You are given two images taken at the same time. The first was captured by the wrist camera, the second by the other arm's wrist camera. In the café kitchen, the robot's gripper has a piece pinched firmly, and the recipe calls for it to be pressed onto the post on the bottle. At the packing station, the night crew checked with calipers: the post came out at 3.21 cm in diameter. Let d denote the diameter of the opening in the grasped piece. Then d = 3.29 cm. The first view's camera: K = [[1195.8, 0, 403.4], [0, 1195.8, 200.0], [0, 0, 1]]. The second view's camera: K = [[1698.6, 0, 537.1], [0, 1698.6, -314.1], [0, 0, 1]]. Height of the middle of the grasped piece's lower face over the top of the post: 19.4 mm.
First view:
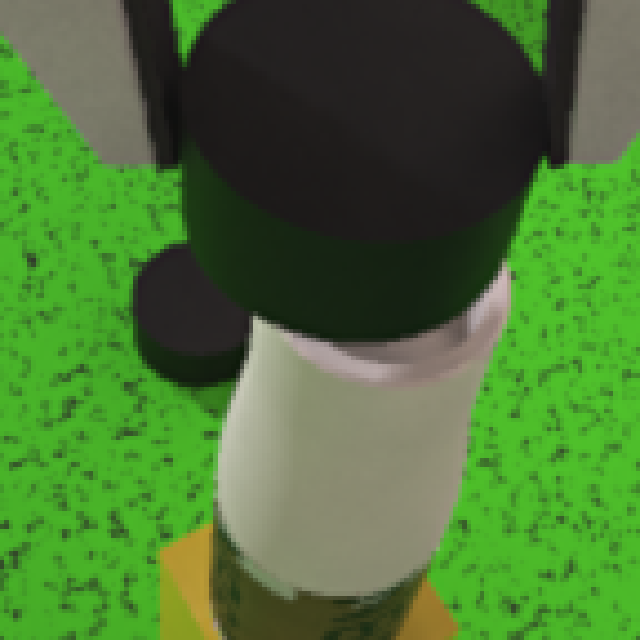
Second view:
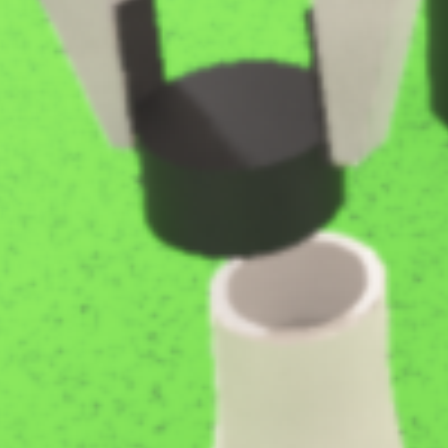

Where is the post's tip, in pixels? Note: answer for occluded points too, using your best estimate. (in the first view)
(387, 273)
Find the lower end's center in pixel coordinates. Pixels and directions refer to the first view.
(349, 203)
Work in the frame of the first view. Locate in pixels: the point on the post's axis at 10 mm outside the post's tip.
(399, 225)
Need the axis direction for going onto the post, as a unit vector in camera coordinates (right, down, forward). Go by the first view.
[-0.15, 0.61, 0.78]
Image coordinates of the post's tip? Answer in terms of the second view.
(297, 282)
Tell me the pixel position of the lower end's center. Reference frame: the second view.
(245, 198)
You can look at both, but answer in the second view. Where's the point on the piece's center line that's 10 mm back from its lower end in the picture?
(242, 150)
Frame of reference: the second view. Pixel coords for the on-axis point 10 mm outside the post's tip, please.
(295, 236)
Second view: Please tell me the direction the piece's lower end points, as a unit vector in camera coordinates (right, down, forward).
[0.01, 0.95, 0.31]
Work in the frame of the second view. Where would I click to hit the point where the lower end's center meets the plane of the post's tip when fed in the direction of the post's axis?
(251, 289)
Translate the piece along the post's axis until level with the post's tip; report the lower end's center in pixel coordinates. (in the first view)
(331, 300)
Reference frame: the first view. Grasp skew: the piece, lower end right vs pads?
no
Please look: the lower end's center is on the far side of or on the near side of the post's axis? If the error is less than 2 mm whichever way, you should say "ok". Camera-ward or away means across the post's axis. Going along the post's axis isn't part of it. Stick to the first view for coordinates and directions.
near side
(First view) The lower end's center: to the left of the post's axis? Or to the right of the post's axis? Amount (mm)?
6 mm left
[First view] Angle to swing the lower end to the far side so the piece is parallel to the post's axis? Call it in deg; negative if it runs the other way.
0
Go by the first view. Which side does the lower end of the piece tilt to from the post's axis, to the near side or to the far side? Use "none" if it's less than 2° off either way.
none
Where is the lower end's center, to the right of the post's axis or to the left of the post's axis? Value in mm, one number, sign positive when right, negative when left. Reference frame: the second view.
-8
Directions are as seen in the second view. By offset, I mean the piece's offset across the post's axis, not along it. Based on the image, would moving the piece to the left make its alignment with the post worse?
Yes
